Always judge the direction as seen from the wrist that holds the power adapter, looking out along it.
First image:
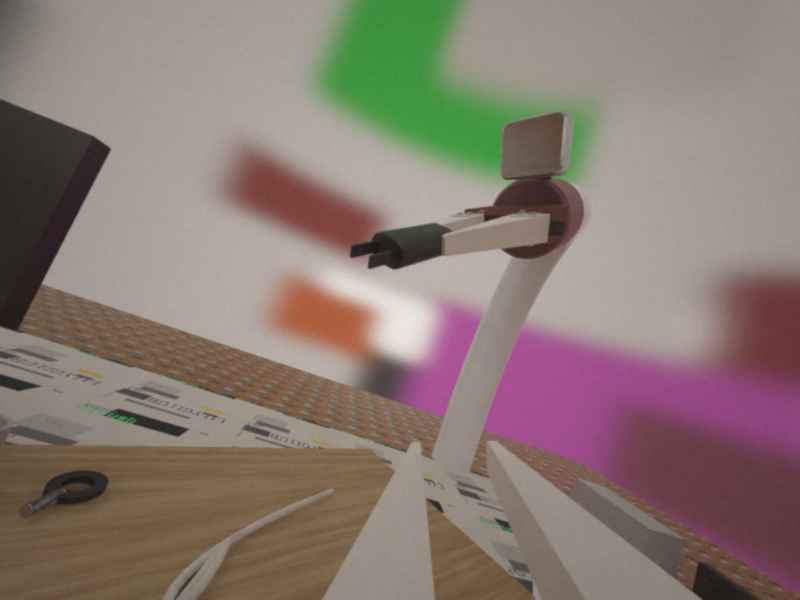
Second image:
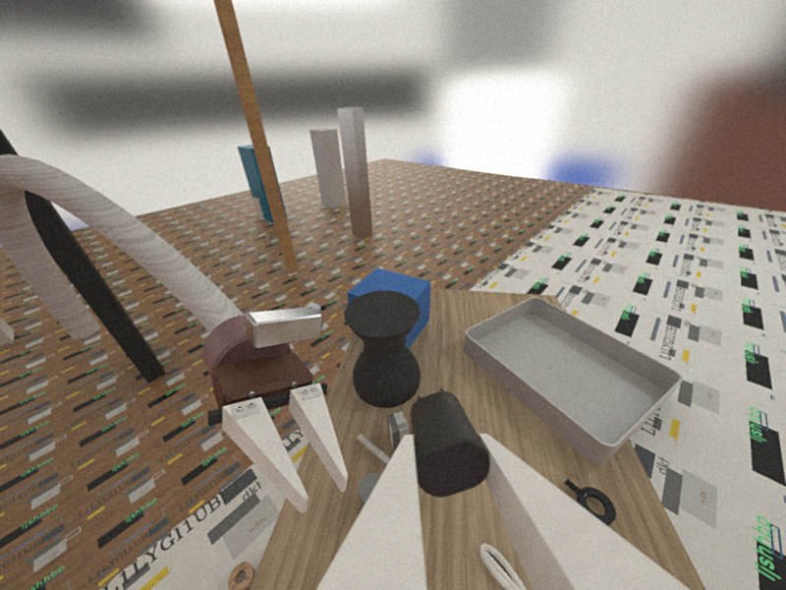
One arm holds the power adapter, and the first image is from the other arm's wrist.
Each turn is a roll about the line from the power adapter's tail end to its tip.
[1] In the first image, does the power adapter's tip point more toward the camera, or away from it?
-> toward
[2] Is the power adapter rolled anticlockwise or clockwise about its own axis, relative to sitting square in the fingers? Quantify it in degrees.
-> 18.4 degrees anticlockwise
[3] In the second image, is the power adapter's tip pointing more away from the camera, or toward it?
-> away
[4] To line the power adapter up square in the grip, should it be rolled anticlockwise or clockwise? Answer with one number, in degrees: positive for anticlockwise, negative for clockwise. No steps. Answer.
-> -18.4
